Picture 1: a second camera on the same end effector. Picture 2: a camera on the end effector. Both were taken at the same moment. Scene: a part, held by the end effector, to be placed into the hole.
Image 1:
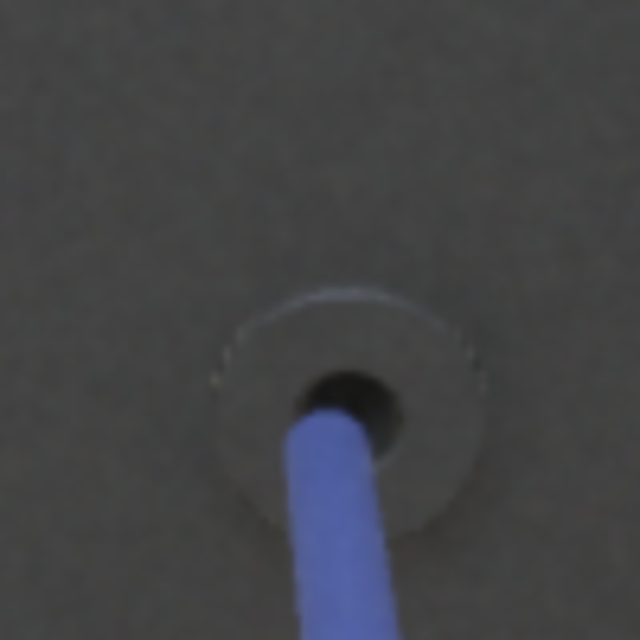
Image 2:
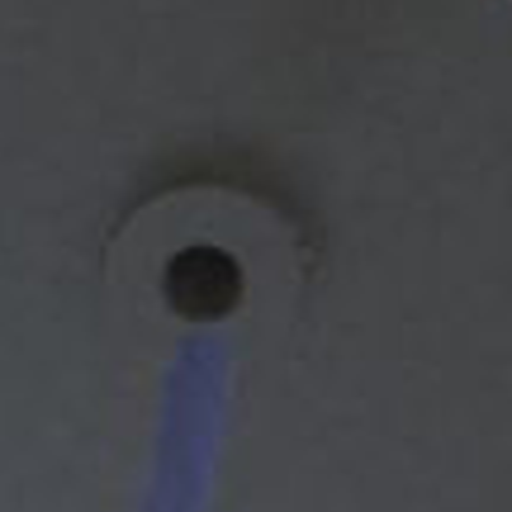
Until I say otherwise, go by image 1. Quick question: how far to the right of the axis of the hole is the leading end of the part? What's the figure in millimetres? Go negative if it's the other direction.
-1.7
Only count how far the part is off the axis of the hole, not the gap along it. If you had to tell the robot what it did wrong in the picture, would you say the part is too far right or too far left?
I'd say it's too far left.
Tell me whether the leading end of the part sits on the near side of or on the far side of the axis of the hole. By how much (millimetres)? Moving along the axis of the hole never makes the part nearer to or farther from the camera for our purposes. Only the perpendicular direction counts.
Near side, 2.7 mm
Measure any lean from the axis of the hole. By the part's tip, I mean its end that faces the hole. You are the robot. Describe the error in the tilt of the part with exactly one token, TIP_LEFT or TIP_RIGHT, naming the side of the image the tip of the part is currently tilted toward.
TIP_LEFT
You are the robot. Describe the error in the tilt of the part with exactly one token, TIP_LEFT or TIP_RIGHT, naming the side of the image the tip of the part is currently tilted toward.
TIP_LEFT
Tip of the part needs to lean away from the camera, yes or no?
No
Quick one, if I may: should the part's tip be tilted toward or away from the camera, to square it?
Toward
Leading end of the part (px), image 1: (326, 452)
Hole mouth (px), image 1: (349, 423)
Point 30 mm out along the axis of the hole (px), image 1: (348, 592)
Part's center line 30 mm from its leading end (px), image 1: (348, 624)
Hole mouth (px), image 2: (203, 283)
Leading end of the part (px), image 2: (202, 359)
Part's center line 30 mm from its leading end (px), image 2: (177, 498)
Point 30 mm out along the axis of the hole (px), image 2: (198, 407)
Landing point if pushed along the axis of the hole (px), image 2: (204, 311)
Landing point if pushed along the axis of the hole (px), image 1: (327, 389)
